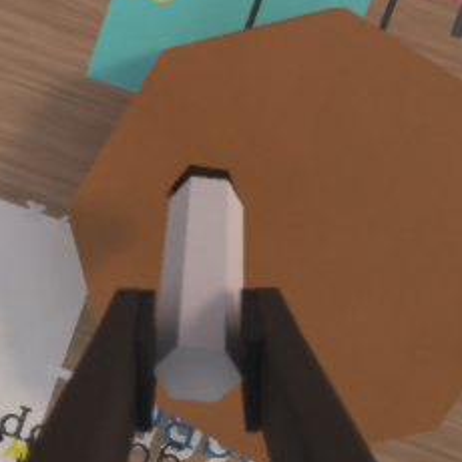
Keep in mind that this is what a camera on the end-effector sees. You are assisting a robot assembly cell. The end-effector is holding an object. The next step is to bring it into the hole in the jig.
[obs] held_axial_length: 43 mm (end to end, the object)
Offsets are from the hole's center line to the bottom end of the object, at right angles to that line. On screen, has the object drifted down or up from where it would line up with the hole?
Up
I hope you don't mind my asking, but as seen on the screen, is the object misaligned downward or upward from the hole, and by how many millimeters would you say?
Upward, 3.1 mm
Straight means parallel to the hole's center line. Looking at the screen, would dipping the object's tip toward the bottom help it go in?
Yes
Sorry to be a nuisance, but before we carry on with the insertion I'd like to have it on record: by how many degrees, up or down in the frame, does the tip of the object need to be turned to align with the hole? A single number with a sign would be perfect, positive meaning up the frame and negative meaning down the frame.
-28°
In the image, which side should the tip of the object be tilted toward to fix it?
Left
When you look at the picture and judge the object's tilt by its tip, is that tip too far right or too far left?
The tip is too far right.
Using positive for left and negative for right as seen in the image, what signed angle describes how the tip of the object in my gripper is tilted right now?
-2°
